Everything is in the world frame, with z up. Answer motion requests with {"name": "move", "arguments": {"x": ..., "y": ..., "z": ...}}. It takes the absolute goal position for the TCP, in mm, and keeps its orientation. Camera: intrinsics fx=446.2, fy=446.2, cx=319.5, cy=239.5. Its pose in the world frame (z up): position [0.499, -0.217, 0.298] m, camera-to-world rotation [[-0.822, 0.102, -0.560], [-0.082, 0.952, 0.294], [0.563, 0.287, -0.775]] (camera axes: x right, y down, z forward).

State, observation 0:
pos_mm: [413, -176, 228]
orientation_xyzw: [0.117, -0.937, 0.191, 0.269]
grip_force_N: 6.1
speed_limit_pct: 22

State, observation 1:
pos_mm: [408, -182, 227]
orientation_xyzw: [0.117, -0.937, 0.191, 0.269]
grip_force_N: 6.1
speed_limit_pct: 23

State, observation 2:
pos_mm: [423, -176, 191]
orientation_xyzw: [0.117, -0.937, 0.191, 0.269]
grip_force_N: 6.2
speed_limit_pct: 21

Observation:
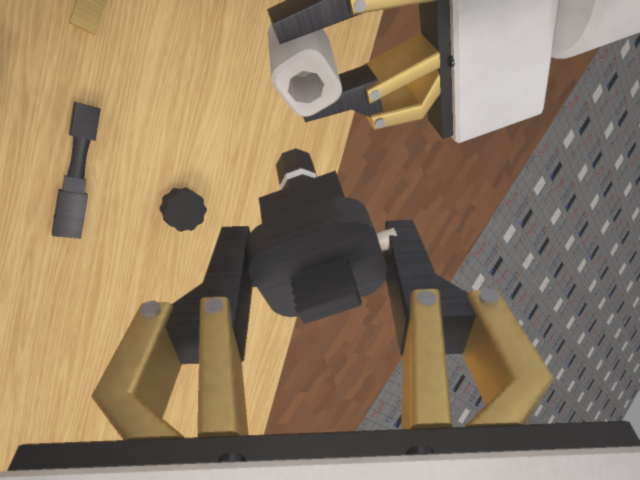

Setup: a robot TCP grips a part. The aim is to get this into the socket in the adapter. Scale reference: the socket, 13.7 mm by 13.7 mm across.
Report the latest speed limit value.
21%
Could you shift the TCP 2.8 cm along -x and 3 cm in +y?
{"name": "move", "arguments": {"x": 395, "y": -146, "z": 191}}
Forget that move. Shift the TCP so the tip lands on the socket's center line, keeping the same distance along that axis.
{"name": "move", "arguments": {"x": 421, "y": -187, "z": 200}}
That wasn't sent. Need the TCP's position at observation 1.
[408, -182, 227]
